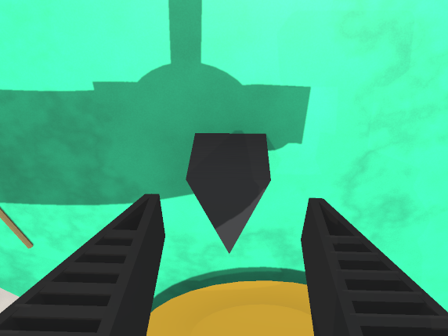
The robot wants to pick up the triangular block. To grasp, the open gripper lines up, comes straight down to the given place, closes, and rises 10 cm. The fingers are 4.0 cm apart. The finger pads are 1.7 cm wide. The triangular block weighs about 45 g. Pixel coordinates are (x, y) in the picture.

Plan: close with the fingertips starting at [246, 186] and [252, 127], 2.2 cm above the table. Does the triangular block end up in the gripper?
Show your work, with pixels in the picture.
Way in: a finger hits the triangular block at [230, 210].
Answer: No
